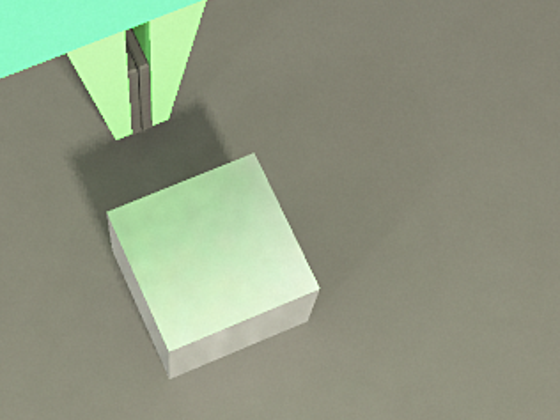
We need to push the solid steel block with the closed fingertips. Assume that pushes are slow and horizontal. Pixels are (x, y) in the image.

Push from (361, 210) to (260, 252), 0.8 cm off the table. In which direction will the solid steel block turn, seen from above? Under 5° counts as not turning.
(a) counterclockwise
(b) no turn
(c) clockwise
b
